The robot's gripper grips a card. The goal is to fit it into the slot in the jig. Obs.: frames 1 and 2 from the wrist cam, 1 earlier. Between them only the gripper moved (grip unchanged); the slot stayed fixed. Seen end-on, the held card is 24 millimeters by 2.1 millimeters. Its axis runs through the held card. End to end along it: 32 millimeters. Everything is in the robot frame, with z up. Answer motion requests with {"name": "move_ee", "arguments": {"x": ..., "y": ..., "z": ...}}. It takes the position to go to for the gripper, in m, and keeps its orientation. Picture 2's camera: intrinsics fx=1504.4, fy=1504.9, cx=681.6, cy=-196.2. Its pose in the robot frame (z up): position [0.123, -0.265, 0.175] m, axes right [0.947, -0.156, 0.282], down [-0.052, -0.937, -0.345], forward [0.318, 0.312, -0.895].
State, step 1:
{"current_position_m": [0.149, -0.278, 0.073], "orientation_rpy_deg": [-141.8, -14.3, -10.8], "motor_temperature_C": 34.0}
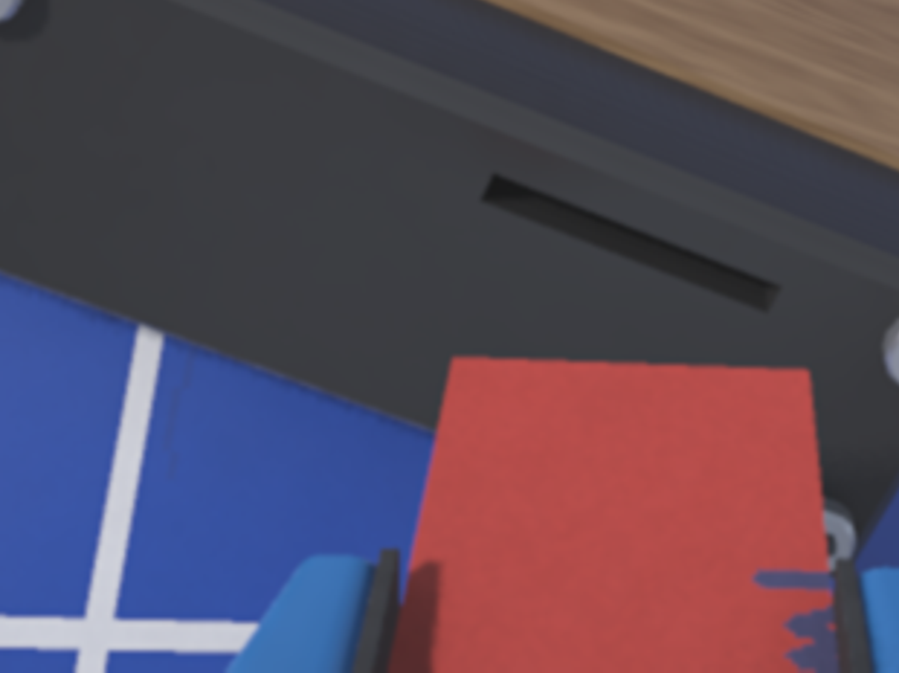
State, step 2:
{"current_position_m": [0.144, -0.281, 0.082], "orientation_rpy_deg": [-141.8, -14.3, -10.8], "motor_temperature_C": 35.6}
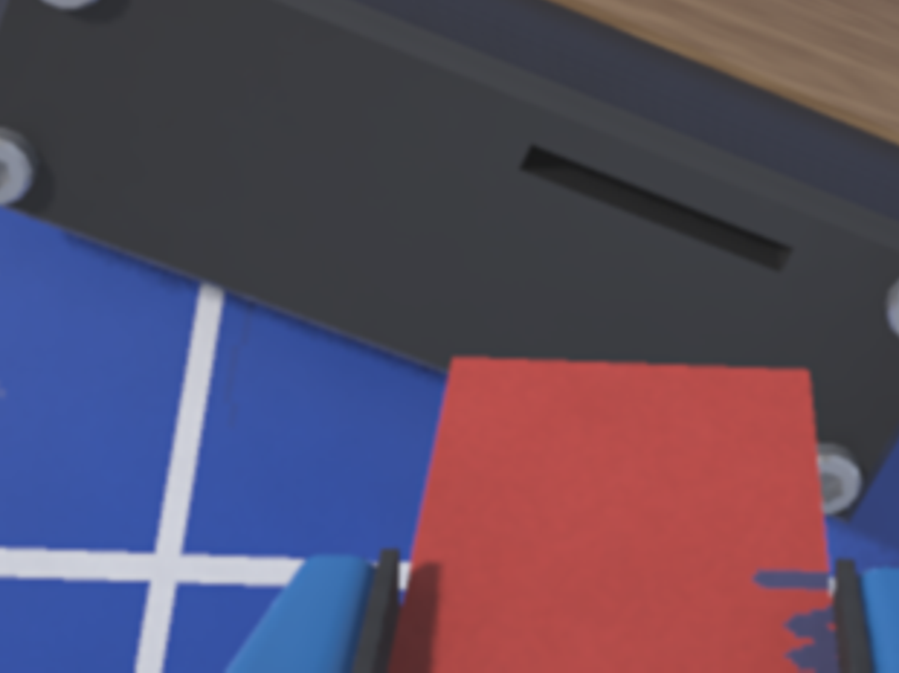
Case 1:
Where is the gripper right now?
[0.144, -0.281, 0.082]
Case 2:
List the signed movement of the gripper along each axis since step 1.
[-0.005, -0.003, 0.009]
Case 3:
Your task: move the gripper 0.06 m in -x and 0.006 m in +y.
{"name": "move_ee", "arguments": {"x": 0.084, "y": -0.275, "z": 0.082}}
